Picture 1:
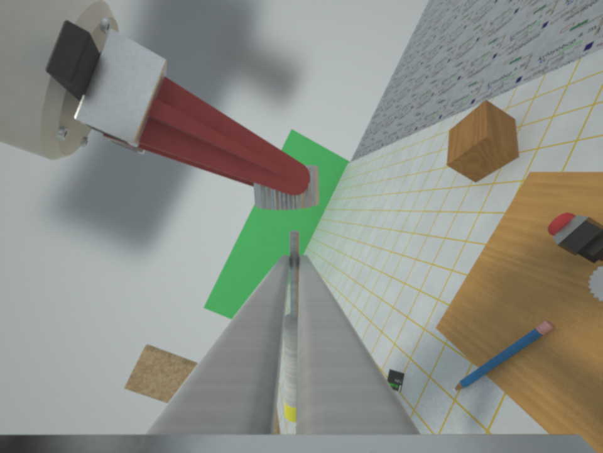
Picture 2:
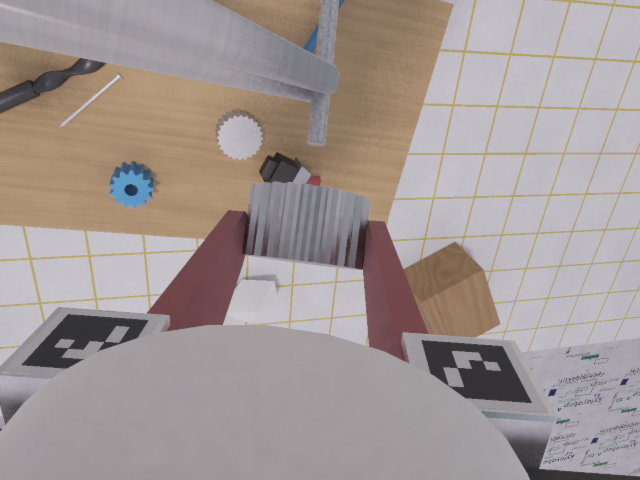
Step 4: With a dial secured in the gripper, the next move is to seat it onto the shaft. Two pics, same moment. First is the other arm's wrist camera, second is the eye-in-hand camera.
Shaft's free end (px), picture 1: (294, 231)
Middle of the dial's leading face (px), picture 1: (287, 203)
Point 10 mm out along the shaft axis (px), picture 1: (294, 213)
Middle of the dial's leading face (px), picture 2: (310, 195)
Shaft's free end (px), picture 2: (316, 144)
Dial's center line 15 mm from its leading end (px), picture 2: (304, 246)
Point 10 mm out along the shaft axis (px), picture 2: (313, 177)
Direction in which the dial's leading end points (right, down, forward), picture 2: [0.13, -0.99, 0.07]
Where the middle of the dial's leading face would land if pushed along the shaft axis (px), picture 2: (316, 141)
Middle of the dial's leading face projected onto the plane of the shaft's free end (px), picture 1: (287, 231)
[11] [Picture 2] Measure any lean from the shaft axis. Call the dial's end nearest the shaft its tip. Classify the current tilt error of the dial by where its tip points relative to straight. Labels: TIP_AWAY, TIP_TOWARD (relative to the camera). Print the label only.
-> TIP_AWAY
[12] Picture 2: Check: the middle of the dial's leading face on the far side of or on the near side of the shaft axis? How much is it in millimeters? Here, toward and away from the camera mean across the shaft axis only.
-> Near side, 4.2 mm
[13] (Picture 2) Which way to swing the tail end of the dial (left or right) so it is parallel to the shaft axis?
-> Right
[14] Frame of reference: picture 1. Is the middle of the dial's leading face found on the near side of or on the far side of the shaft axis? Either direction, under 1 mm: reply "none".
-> Near side
